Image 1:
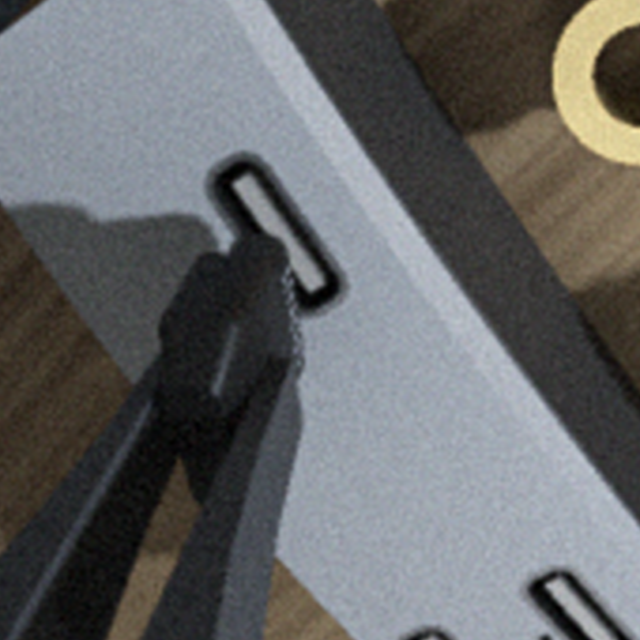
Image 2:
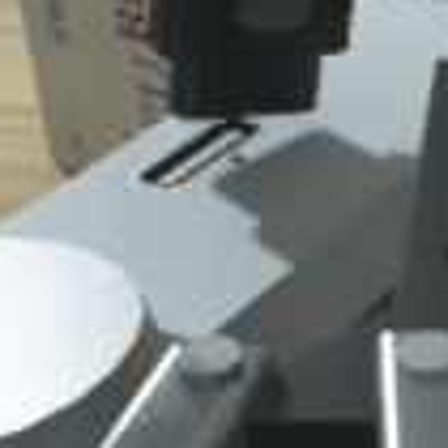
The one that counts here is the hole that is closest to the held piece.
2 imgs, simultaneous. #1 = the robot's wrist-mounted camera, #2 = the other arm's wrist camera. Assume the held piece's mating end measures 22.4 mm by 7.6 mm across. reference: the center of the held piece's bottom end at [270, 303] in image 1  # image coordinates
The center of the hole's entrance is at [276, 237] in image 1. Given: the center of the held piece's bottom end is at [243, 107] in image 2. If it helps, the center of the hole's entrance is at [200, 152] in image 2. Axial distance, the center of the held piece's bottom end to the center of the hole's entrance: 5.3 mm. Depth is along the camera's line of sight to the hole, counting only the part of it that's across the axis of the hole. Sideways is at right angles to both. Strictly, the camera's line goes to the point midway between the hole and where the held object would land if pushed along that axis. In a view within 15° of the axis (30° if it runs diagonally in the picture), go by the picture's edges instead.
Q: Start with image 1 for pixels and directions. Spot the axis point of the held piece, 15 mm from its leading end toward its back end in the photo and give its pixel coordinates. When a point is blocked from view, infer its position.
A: [237, 375]
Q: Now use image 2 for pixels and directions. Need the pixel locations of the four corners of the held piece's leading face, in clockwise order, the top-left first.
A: [161, 102], [302, 92], [322, 112], [180, 124]
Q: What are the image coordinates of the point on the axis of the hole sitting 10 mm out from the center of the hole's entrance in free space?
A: [190, 90]
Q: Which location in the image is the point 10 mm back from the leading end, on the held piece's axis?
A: [249, 45]
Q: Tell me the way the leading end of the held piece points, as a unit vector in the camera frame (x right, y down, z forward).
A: [-0.15, 0.89, 0.43]
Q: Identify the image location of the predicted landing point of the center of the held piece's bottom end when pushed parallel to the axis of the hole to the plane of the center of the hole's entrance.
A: [247, 140]
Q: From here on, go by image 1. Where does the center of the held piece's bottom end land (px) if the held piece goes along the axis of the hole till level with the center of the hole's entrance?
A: [278, 287]
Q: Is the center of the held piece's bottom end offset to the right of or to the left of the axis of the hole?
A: Right
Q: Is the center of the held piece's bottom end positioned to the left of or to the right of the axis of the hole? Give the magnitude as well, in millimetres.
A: Right, 3.5 mm
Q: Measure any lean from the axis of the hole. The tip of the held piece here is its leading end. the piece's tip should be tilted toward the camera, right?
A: no
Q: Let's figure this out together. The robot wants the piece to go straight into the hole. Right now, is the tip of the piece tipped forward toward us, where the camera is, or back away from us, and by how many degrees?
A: Forward toward us, 12.2 degrees.
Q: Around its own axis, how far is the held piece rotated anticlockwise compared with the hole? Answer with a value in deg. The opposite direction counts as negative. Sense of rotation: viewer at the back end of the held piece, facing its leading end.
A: -31.7
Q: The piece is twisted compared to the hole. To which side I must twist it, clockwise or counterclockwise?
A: Counterclockwise
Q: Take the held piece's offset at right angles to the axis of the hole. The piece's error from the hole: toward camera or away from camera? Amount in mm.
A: Away from camera, 6.6 mm.
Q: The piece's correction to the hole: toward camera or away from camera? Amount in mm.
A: Toward camera, 6.6 mm.
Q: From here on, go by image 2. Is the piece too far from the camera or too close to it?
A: Too far from the camera, by 1.9 mm.
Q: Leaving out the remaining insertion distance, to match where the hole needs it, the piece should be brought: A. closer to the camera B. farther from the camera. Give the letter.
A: A
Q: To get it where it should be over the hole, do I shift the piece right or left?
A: left
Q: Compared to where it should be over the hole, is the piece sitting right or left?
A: right
